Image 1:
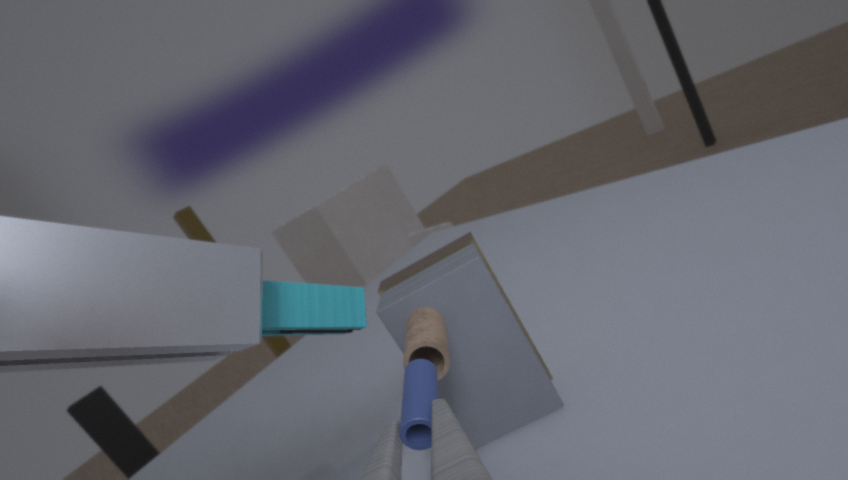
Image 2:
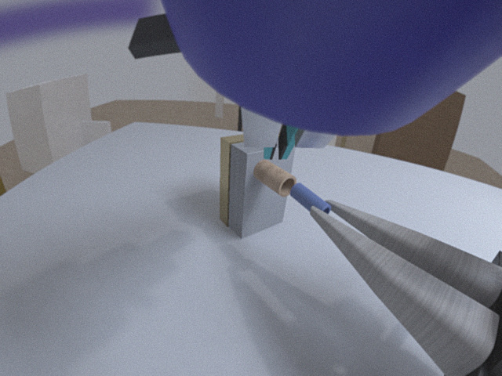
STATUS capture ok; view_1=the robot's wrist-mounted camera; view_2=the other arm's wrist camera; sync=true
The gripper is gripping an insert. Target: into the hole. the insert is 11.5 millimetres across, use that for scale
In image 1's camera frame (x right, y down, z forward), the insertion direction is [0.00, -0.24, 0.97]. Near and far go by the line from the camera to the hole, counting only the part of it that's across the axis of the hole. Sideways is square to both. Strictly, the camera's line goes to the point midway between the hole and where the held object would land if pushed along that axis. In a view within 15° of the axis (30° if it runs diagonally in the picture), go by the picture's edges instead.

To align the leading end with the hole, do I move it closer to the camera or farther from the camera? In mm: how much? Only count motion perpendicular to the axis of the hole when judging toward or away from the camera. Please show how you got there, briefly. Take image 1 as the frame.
Image 1: leading end at (420, 373), hole at (426, 362)
Image 2: leading end at (296, 189), hole at (287, 186)
Let g be the gap along the axis, d the offset away from image 1's camera, and s the offset to the right in image 1
s ≈ -2.1 mm
In image 1 it looks 3.5 mm out along the axis: 0.51 g + 0.86 d + 0.01 s = 3.5
In image 2 it looks 6.2 mm out along the axis: 0.8 g + 0.06 d + 0.59 s = 6.2
Solving: g = 9.4 mm, d = -1.5 mm
So: farther, 1.5 mm
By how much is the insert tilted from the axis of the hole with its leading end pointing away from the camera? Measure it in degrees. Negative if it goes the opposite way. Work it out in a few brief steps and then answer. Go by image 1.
Leading end at (420, 373)
20 mm back along its center line: (420, 414)
If it were straight, that would be at (420, 410)
The difference has a component of 4.2 px farther from the camera
At about 2.89 px/mm, that's 4.2 / 2.89 = 1.5 mm
Its rear end leans asin(1.5 / 20) = 4° that way, so its leading end points closer to the camera
So: -4
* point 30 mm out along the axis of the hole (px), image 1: (427, 416)
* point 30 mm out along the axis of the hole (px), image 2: (318, 206)
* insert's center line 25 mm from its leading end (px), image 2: (321, 210)
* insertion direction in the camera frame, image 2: [-0.57, -0.45, 0.69]
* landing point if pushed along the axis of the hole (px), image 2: (287, 184)
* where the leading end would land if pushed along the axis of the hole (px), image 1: (421, 359)
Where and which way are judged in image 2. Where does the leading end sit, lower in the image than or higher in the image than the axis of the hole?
higher
